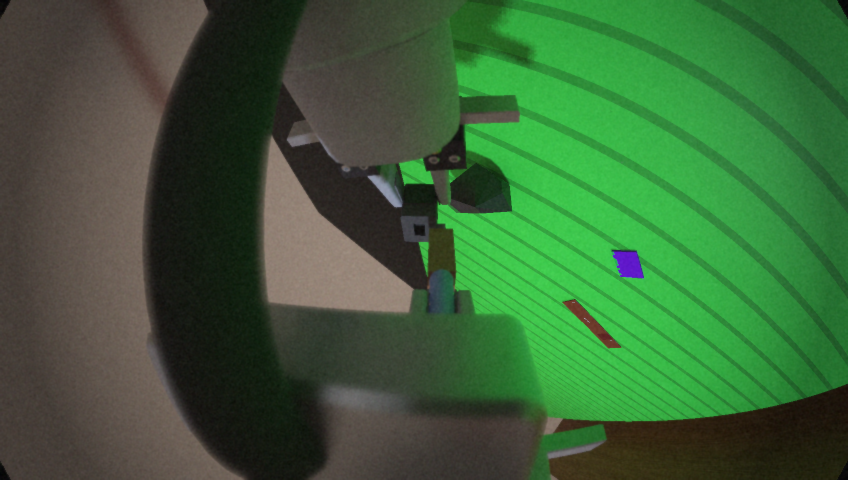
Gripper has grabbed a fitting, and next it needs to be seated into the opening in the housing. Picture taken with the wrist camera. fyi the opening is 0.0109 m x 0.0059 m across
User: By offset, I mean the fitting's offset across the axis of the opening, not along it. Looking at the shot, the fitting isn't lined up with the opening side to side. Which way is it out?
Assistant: Right
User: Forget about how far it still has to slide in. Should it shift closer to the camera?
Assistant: No
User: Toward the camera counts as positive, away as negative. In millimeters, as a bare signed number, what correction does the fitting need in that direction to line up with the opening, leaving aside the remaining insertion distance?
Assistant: -4.9
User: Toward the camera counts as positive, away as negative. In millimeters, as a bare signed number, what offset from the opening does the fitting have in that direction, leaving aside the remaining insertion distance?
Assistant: 4.9
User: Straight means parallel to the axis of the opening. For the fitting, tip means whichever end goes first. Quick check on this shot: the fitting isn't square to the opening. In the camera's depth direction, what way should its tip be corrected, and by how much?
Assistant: Toward the camera, 19°
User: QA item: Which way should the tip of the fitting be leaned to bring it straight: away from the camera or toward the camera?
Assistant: The tip should be leaned 19° toward the camera.
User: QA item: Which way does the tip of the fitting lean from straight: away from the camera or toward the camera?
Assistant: The tip leans 19° away from the camera.
